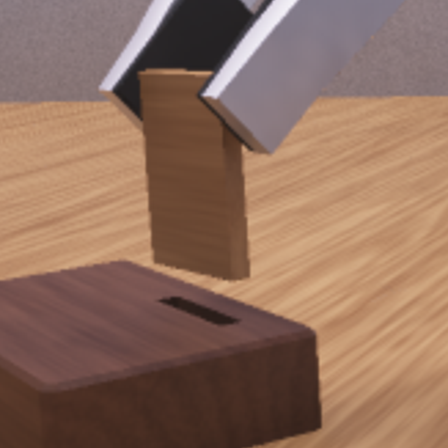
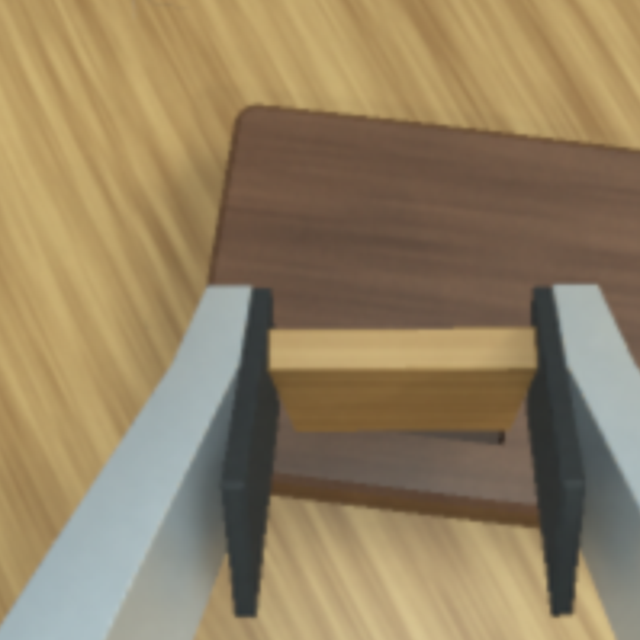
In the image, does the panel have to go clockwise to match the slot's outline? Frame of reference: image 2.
Yes.

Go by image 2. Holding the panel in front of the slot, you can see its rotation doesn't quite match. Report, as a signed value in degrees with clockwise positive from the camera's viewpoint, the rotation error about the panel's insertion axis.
-8 degrees

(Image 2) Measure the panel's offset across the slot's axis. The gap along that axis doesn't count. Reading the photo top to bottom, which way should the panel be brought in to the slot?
Toward the top

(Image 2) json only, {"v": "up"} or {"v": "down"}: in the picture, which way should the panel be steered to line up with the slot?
{"v": "up"}
